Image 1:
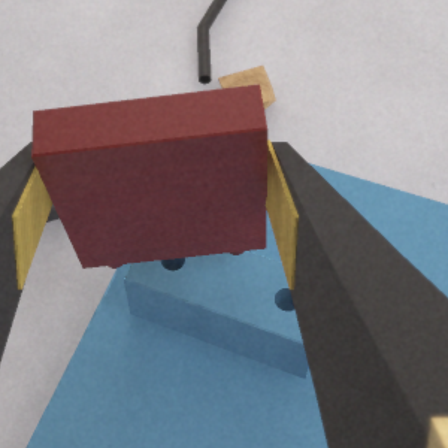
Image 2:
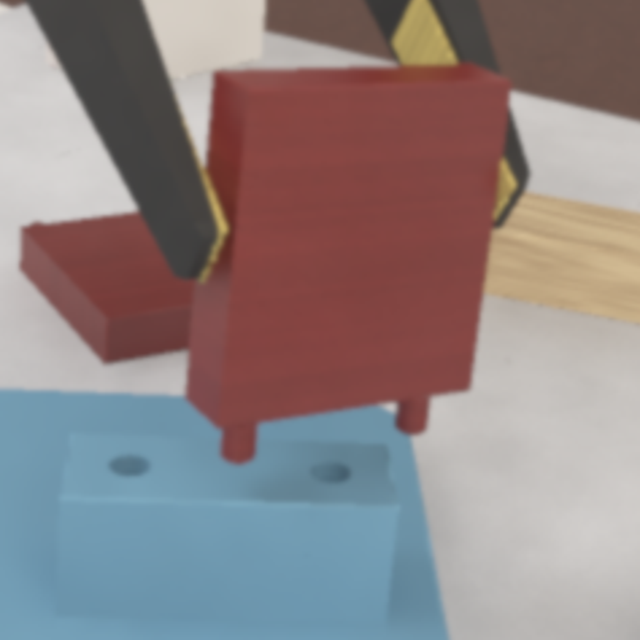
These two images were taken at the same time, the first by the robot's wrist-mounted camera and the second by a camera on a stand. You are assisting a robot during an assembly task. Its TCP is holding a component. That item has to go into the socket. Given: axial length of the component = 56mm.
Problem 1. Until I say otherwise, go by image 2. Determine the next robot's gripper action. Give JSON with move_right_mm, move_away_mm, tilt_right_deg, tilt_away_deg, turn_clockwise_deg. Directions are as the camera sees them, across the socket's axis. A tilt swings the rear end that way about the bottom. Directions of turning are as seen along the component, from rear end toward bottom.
{"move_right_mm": -13.6, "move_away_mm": -1.3, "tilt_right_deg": -1, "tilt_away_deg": -5, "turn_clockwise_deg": 26}

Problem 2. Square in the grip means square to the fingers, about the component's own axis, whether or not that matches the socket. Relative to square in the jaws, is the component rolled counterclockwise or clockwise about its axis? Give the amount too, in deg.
Counterclockwise, 4°
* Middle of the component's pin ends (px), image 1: [175, 253]
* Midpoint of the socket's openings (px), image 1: [228, 279]
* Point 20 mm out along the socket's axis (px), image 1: [230, 237]
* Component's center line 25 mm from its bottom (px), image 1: [164, 203]
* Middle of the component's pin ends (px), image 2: [326, 443]
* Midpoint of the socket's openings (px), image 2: [231, 468]
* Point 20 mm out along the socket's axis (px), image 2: [239, 347]
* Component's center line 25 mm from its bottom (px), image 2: [344, 285]
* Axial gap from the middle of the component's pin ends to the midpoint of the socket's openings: 0.45 cm
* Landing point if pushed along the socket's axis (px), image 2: [323, 470]
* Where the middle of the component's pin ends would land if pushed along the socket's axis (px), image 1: [176, 262]

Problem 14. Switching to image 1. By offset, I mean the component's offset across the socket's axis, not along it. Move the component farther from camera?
No

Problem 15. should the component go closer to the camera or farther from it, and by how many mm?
closer to the camera, 4.8 mm
